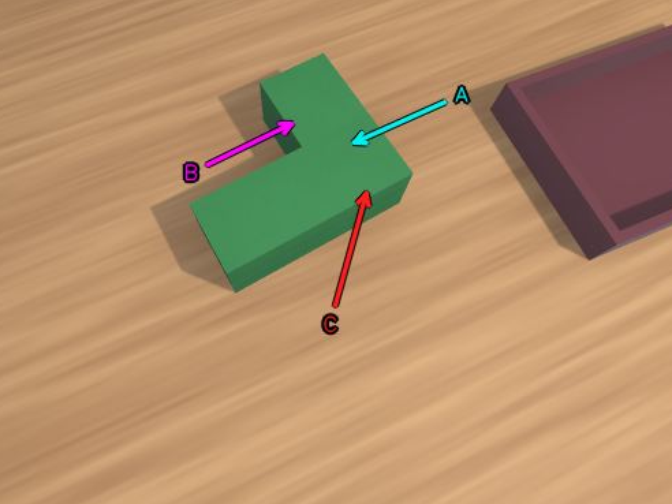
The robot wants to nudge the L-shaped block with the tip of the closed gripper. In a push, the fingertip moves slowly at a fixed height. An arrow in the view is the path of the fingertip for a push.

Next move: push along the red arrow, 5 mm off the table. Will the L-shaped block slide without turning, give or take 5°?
No
